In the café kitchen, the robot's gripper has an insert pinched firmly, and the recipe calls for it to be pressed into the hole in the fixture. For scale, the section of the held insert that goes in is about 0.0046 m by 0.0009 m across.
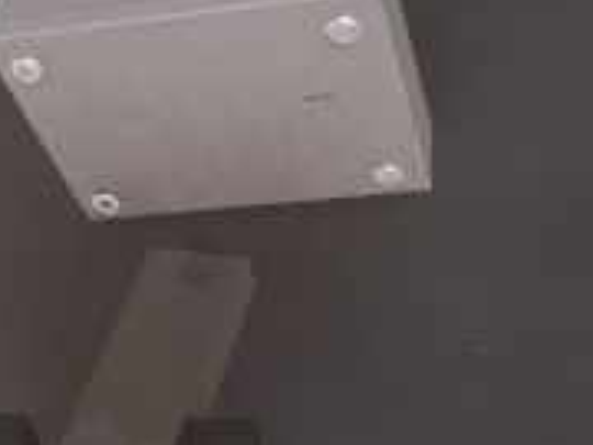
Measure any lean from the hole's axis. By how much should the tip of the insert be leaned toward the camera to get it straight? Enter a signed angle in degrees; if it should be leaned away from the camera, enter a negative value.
-3°
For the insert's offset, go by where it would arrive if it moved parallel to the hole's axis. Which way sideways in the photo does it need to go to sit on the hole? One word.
right
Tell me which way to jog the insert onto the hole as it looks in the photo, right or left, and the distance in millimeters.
Right, 10.1 millimeters
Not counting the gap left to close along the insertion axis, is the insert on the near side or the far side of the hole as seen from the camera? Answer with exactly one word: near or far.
far
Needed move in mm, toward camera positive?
4.1 mm
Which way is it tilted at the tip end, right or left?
right
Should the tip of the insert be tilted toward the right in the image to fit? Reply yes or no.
no
